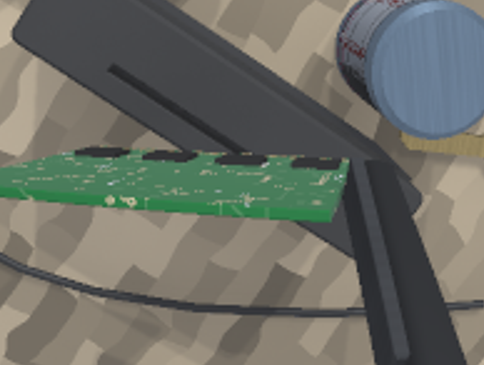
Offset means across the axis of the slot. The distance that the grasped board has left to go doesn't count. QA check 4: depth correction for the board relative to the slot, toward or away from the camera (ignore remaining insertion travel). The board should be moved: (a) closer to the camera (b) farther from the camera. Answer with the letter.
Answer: a

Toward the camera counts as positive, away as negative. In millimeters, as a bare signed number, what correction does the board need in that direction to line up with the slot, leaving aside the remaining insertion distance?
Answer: 1.0

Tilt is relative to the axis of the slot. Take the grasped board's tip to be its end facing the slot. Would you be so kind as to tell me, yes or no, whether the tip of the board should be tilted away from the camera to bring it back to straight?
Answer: No

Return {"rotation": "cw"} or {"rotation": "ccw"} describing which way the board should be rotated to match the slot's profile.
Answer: {"rotation": "cw"}

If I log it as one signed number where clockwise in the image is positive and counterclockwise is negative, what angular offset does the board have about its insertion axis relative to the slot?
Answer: -34°

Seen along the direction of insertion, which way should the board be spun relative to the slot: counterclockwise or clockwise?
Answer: It should be spun clockwise.

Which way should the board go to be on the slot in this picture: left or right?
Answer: right

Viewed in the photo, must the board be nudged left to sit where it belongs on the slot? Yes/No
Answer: No

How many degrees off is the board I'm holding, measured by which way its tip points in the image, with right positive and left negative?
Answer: 14°
